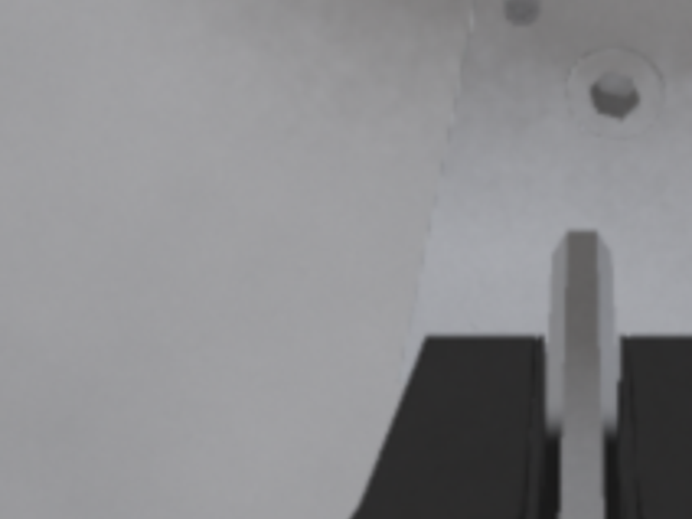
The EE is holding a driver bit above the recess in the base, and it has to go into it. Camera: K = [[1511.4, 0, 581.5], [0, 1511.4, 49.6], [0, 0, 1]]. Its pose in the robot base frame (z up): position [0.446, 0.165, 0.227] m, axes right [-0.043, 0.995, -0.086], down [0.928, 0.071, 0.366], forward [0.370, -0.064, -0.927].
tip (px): (581, 252)
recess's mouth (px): (614, 96)
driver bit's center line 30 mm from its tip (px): (581, 439)
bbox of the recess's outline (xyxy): [589, 73, 639, 119]
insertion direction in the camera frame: [0.09, -0.37, 0.93]
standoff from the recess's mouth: 37.2 mm
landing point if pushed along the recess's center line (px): (609, 93)
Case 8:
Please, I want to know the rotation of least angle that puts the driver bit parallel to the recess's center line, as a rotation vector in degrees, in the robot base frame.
[5, 3, 0]
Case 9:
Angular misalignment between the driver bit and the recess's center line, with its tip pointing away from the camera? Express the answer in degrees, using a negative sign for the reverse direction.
+3
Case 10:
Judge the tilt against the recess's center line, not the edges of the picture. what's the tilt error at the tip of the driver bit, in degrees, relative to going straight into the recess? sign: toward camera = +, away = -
-3°
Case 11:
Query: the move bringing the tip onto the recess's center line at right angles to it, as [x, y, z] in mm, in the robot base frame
[0.3, 0.5, 0.0]
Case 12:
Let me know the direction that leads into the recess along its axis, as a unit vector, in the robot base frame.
[0.00, 0.00, -1.00]
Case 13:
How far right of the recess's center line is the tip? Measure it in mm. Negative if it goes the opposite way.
-0.6
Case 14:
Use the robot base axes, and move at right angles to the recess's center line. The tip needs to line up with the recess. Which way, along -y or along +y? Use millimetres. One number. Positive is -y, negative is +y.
-0.5
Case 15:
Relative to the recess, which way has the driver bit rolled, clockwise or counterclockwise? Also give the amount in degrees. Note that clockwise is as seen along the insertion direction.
counterclockwise, 12°
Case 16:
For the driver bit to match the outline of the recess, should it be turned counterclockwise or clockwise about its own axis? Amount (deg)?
clockwise, 12°
